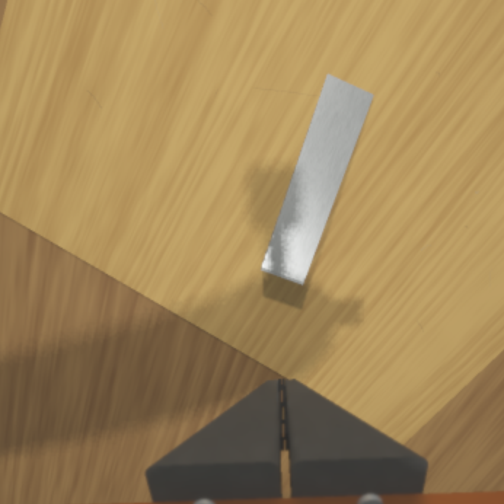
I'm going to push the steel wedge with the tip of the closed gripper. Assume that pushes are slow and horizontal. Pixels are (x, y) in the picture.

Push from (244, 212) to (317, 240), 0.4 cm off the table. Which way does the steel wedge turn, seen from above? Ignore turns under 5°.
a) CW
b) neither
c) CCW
c

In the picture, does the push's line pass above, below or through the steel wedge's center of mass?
Below it

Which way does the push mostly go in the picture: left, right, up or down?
right
